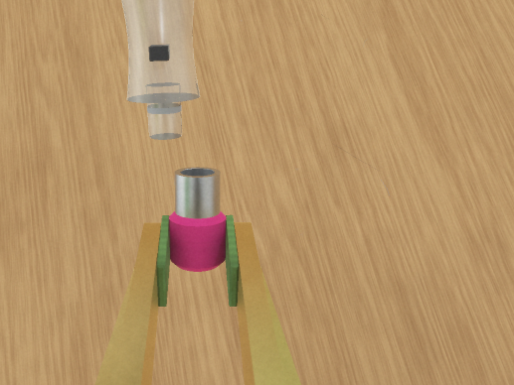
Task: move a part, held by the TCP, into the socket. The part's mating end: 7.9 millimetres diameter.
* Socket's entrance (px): [197, 171]
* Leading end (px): [165, 136]
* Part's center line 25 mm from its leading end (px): [159, 26]
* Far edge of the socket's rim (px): [197, 168]
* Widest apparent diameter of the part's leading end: 33 px
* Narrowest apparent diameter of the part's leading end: 7 px
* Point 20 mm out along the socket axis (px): [197, 89]
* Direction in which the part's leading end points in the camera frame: [0.03, 0.95, 0.31]
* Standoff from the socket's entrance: 9.1 mm
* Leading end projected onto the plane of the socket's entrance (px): [166, 173]
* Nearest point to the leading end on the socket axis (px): [197, 135]
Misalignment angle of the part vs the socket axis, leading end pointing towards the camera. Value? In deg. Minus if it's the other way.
-3
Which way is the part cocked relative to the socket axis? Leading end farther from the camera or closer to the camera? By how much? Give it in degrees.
Farther, 3°
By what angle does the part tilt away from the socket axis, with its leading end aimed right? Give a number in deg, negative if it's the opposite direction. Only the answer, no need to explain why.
+2
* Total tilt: 3°
